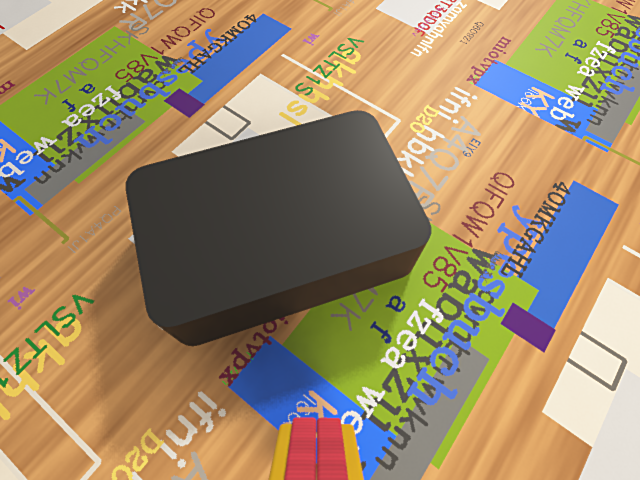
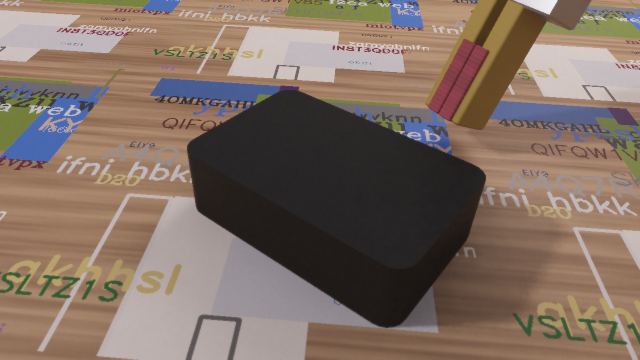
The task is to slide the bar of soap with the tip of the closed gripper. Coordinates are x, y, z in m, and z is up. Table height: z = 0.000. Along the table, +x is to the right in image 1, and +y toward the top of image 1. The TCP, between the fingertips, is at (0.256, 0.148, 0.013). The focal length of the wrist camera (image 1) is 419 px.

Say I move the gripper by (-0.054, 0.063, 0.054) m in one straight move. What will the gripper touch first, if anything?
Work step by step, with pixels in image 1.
Path of the gripper's tip: (316, 459) to (80, 154)
Height above the table: 0.013 m to 0.066 m
Nothing is in the way.
Answer: Nothing
